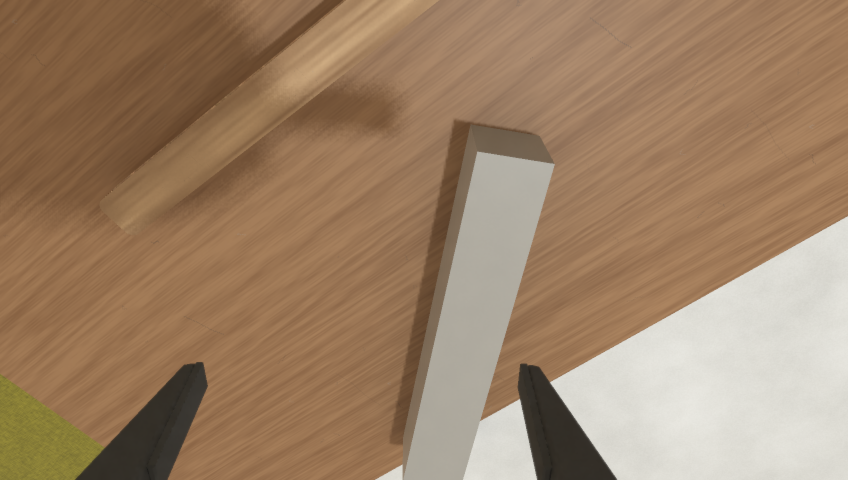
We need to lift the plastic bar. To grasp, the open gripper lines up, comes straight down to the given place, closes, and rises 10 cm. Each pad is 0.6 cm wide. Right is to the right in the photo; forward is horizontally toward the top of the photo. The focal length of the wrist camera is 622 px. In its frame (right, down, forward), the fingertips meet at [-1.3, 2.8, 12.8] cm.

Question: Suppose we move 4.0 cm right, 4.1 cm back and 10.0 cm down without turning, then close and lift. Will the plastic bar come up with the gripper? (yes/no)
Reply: no

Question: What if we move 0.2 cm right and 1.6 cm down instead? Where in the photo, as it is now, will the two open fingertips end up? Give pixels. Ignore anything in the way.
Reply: [236, 326] and [517, 328]

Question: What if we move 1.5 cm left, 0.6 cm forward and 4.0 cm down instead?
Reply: [190, 252] and [440, 254]
